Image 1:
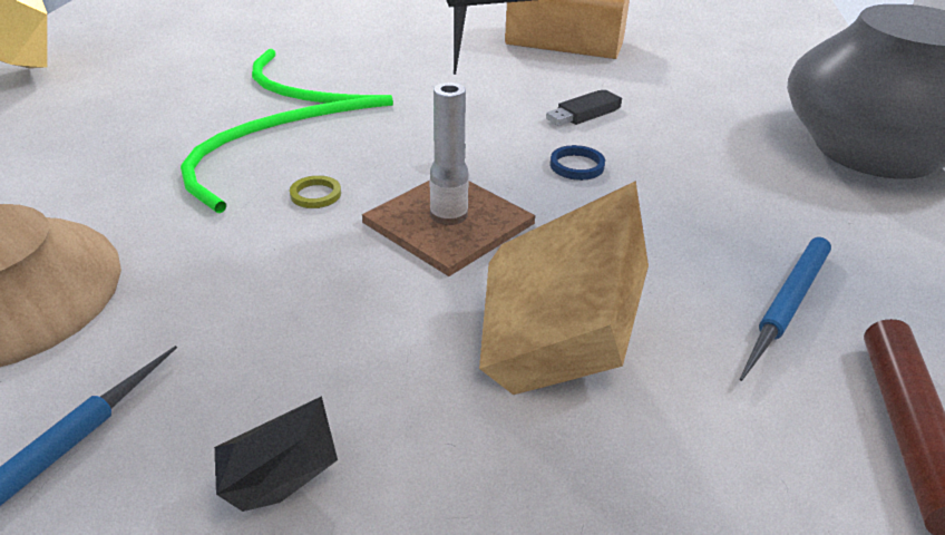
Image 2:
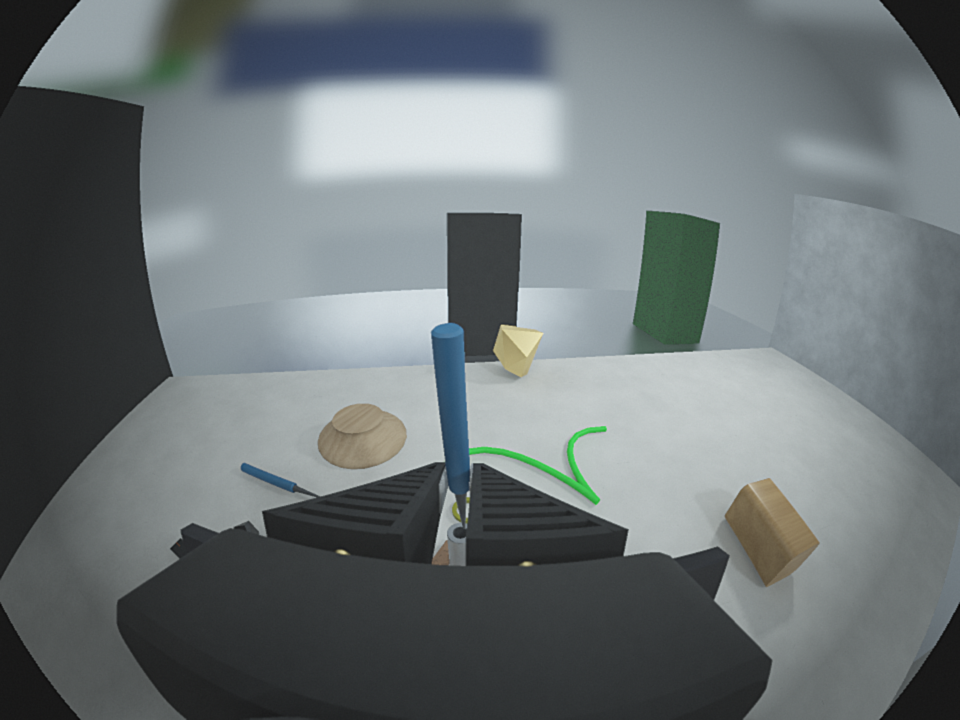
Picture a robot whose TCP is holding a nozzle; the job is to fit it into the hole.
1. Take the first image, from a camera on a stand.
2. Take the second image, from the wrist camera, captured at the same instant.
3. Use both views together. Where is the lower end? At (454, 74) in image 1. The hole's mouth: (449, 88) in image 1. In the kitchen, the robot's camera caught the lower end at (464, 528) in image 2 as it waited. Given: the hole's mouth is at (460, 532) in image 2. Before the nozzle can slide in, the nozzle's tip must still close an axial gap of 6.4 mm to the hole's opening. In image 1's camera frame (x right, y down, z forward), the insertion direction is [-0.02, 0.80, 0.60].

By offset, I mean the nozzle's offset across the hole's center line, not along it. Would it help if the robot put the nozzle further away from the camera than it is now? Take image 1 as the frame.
No
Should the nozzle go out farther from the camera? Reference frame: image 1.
No
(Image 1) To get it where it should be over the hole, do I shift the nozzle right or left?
left
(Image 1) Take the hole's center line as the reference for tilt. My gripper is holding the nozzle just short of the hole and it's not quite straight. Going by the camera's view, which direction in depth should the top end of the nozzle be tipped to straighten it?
Away from the camera
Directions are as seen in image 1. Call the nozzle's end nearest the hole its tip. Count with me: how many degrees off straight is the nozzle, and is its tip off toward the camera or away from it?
3 degrees, away from the camera.
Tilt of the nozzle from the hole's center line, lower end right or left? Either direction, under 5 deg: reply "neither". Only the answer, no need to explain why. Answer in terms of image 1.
neither
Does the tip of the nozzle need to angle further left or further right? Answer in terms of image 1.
Further right
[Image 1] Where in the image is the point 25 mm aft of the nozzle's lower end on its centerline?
(459, 20)
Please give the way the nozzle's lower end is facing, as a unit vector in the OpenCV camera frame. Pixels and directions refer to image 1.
[-0.09, 0.76, 0.65]
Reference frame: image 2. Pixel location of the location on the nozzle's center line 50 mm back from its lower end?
(457, 465)
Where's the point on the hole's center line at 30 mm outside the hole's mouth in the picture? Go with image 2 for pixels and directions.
(459, 496)
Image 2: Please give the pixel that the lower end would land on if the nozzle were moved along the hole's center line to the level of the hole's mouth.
(464, 535)
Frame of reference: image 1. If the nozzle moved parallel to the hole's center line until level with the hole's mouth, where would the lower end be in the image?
(454, 87)
